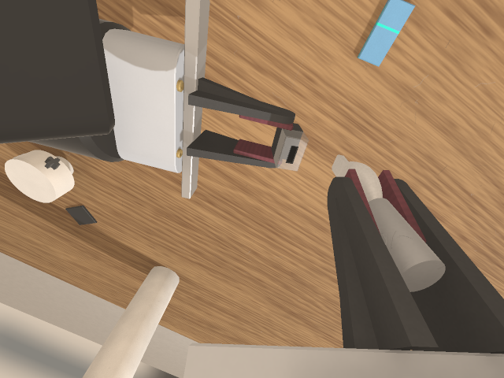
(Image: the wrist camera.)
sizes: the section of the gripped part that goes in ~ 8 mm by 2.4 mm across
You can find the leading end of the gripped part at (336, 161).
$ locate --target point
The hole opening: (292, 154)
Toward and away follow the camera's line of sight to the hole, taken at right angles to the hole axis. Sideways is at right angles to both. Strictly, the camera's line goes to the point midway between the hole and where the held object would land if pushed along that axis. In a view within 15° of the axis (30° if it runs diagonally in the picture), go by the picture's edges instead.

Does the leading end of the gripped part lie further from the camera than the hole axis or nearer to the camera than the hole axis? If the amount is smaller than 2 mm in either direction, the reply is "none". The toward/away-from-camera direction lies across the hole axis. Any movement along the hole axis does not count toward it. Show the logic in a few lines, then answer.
Tip at (336, 161), hole at (292, 154)
Gap along the axis ≈ 2.9 mm
Pushed straight in, it lands at (334, 158)
Its miss has a component of 24.2 px further from the camera
Scale that way ≈ 1.78 px/mm
Offset = 24.2 / 1.78 = 13.6 mm
Answer: further
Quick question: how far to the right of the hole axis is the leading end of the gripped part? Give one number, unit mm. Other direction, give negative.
15.8
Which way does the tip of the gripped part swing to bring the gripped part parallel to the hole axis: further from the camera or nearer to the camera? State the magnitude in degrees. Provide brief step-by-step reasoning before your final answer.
If it were straight, the gripped part would be seen about 36° from end-on
It's seen about 32° from end-on
Its back end leans 36 - 32 = 4° nearer to the camera, so its tip points further from the camera
Answer: 4° nearer
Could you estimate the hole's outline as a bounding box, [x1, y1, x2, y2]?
[286, 146, 297, 163]
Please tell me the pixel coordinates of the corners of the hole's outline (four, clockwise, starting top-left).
(291, 146), (297, 147), (292, 163), (286, 162)
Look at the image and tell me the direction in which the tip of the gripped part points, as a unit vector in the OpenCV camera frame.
[0.02, -0.54, 0.84]
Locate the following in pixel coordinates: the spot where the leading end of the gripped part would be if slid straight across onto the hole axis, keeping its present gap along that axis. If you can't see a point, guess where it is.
(293, 157)
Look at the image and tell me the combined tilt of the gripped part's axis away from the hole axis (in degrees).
4
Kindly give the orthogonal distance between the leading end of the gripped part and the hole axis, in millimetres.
20.8
